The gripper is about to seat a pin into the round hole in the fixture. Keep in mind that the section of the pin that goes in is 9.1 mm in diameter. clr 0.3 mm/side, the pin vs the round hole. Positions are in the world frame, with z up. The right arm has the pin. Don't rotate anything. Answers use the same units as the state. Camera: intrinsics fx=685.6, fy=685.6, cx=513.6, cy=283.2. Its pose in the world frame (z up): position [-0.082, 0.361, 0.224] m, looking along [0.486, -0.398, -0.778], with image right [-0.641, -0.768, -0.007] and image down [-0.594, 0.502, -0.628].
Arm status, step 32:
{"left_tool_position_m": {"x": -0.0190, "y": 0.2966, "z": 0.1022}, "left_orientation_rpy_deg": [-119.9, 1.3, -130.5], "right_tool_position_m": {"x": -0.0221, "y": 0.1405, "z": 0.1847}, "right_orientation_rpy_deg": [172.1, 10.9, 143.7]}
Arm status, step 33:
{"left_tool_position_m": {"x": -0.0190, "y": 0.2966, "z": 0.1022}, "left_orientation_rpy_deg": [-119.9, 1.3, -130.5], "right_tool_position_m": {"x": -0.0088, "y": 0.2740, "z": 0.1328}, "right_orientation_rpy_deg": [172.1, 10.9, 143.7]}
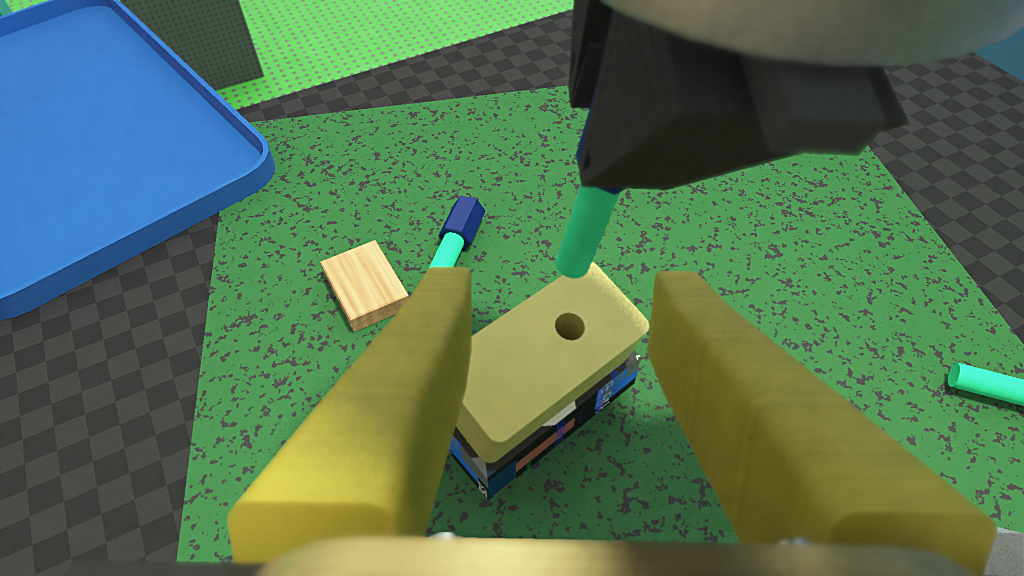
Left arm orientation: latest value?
[-119.9, 1.3, -130.5]

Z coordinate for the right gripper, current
0.1328 m

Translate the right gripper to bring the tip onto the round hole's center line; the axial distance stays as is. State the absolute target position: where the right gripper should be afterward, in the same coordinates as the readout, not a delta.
{"x": -0.0128, "y": 0.2667, "z": 0.1318}
